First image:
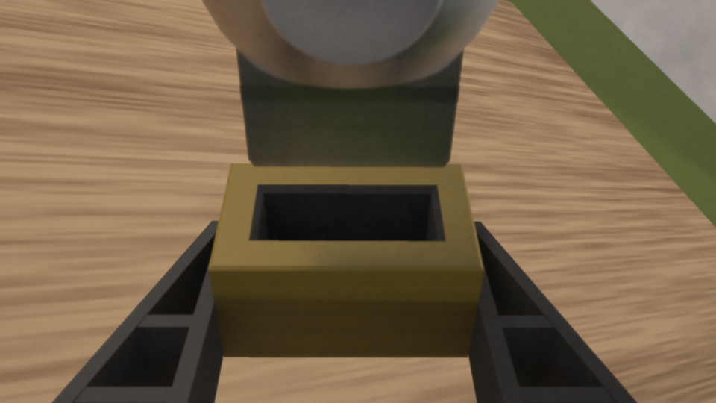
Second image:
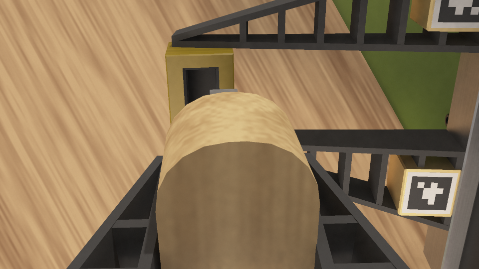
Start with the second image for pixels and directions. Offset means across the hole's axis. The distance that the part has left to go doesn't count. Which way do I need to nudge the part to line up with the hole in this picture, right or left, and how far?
Left, 5.8 mm
